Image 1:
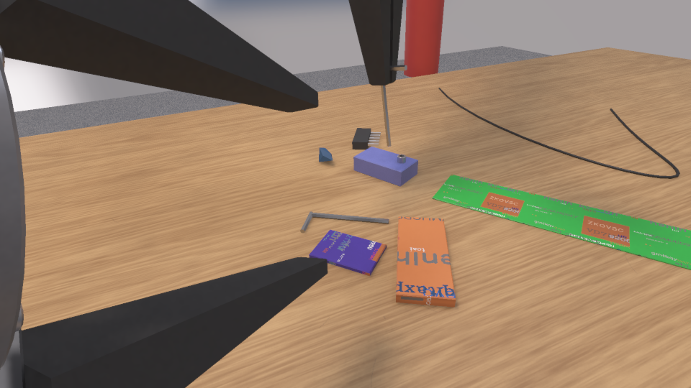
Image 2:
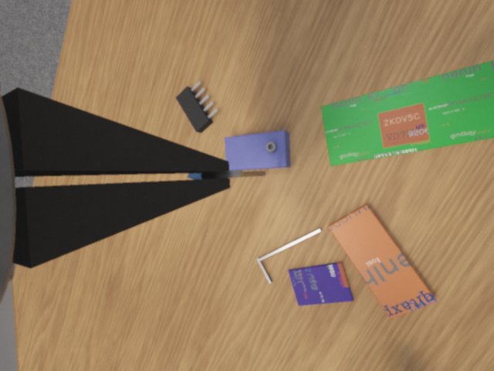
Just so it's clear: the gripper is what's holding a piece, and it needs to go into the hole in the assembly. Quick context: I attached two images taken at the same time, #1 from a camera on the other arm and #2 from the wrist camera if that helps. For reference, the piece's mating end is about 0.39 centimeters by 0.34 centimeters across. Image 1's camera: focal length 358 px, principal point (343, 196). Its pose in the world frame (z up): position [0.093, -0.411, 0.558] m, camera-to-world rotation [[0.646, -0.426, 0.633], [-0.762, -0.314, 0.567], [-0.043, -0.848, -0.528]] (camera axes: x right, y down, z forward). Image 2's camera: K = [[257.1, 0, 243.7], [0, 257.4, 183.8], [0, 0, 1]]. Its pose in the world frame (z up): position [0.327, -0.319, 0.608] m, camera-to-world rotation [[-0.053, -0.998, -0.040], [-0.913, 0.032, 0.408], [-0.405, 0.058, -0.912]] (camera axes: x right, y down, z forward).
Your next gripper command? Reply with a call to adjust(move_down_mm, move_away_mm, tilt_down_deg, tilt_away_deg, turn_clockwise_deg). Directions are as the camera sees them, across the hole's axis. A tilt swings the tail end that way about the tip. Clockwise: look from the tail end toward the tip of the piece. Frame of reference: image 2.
adjust(-20.0, 2.6, -1, -9, 1)
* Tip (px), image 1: (389, 145)
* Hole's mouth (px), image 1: (401, 155)
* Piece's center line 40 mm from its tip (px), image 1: (384, 97)
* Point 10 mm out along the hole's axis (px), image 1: (402, 145)
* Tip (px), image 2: (263, 173)
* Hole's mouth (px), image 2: (270, 146)
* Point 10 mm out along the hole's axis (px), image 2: (266, 145)
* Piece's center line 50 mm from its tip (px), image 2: (220, 175)
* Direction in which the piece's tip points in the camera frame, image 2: [0.54, -0.05, 0.84]
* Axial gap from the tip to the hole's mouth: 17.1 mm
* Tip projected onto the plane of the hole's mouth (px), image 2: (271, 173)
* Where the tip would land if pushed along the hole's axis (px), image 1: (388, 164)
